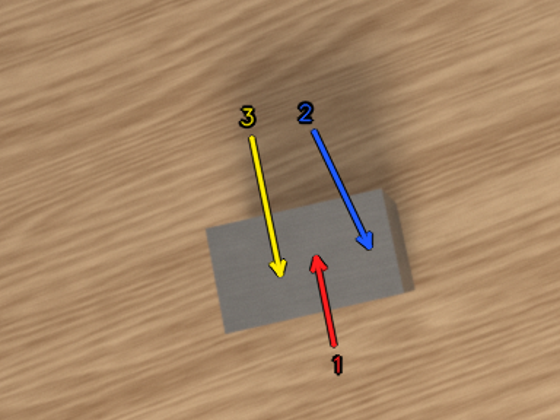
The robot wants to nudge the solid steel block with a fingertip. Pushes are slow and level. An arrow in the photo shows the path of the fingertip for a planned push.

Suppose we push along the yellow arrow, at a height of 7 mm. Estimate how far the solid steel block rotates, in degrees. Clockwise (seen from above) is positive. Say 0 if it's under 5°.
-34
